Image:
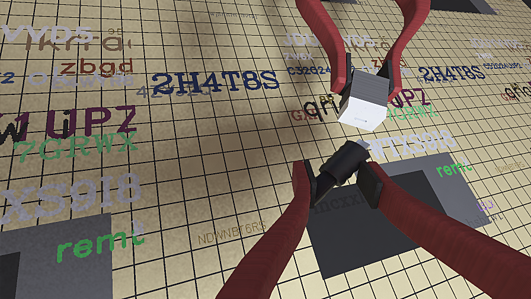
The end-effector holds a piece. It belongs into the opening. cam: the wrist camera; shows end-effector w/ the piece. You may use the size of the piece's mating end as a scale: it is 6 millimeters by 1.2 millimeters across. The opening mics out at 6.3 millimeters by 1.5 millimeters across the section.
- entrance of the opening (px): (360, 119)
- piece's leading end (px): (364, 142)
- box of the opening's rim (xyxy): [353, 117, 367, 122]
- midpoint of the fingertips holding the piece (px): (332, 170)
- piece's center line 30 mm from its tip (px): (321, 185)
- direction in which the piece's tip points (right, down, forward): [0.73, -0.64, 0.24]
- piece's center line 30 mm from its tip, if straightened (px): (356, 203)
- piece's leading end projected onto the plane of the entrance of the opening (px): (367, 120)
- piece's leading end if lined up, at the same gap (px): (357, 141)
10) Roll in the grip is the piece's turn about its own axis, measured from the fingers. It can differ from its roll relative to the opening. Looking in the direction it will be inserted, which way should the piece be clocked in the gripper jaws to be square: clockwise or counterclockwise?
Clockwise
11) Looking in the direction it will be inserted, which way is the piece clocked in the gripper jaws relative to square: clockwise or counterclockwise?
Counterclockwise
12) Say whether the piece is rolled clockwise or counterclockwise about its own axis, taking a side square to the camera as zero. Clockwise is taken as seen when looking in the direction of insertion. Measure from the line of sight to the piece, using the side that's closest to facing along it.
counterclockwise
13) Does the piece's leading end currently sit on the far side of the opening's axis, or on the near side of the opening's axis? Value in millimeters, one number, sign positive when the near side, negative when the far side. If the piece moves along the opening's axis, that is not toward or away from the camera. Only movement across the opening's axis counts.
0
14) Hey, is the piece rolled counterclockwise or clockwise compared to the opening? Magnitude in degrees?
Can't tell exactly from this view: somewhere between 15° counterclockwise and 48° counterclockwise. A closer look or another angle would help.
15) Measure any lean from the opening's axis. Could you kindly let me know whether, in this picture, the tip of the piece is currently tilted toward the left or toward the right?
The tip is tilted toward the right.
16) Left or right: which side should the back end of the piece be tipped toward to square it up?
Right
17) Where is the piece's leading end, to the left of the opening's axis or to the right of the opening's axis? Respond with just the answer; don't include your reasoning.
right
